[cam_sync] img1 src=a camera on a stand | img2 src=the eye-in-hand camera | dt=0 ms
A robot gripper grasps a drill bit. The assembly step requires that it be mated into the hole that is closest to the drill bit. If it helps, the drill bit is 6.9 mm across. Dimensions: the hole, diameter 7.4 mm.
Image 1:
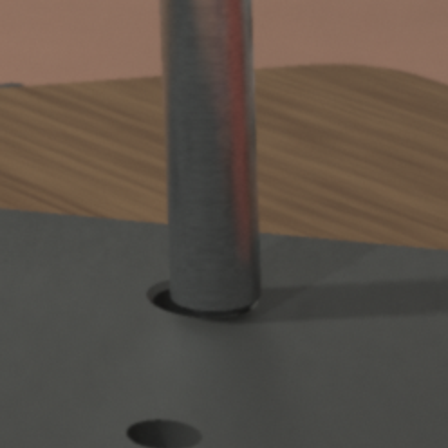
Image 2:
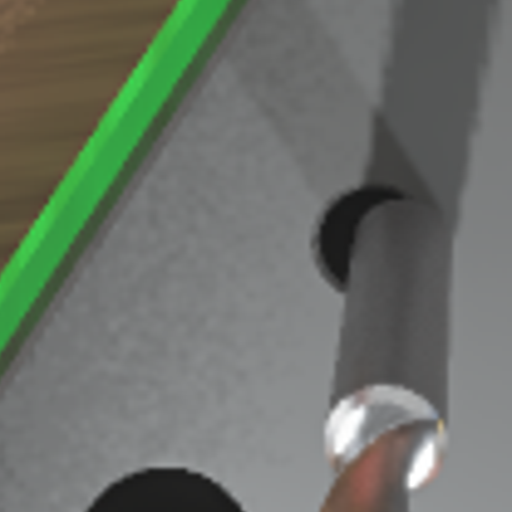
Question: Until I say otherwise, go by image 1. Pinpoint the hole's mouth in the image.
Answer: (201, 297)
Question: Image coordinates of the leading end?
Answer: (216, 302)
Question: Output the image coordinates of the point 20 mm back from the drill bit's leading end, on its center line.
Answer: (207, 48)
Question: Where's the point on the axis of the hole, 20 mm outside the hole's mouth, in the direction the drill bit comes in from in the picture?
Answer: (217, 44)
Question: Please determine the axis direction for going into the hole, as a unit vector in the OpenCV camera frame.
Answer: [-0.05, 0.97, 0.23]
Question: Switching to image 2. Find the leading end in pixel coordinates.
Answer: (403, 242)
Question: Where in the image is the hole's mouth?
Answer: (372, 242)
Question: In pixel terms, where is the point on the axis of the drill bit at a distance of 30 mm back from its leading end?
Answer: (386, 434)
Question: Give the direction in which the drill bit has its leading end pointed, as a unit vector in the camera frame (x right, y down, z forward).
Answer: [0.05, -0.12, 0.99]
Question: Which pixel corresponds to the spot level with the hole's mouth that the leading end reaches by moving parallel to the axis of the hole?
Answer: (403, 241)
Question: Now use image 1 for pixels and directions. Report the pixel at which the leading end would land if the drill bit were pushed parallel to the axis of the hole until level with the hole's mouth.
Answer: (215, 307)
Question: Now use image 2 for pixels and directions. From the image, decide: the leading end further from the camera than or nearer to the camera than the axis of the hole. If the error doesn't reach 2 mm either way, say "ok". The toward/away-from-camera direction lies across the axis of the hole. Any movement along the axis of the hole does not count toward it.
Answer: ok
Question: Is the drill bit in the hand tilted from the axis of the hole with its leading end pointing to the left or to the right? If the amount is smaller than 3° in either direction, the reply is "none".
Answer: none
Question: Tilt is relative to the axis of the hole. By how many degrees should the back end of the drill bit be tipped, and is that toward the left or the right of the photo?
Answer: 2°, toward the right.
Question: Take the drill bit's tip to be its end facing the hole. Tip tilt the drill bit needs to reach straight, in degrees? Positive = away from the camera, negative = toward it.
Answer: +5°
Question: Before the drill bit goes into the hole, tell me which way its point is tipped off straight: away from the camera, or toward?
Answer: Toward
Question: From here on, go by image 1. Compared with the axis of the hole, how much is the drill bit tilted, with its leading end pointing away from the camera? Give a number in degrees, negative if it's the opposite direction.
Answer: 0
